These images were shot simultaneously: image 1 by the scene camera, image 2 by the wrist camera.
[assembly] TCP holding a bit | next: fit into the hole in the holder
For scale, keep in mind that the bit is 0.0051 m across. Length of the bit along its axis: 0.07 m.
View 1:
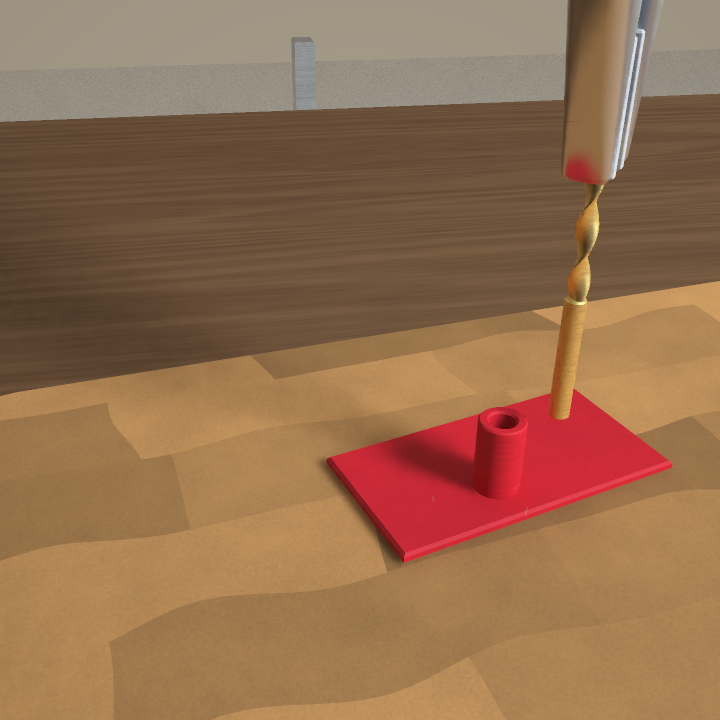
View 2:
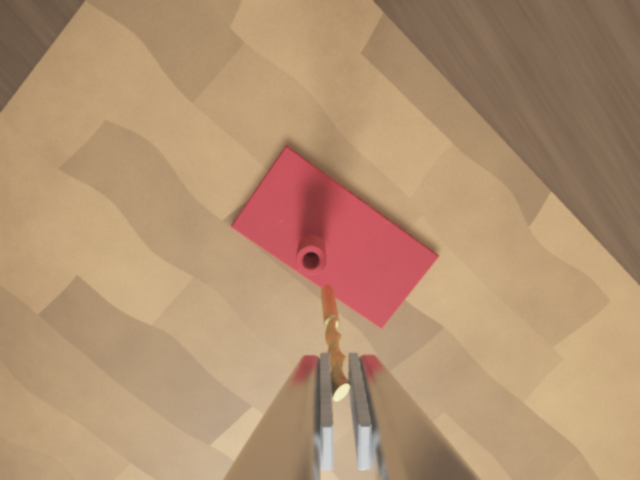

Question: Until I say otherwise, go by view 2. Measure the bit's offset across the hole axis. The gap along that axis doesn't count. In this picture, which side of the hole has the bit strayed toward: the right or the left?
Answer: It has strayed toward the right.
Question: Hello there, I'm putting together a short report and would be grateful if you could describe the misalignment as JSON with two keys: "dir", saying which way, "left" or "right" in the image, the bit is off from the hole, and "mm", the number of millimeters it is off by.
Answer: {"dir": "right", "mm": 6}
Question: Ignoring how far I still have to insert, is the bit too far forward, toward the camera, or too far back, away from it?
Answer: It's too far back.
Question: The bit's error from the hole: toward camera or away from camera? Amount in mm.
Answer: Away from camera, 12 mm.
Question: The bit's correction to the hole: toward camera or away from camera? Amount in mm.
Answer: Toward camera, 12 mm.
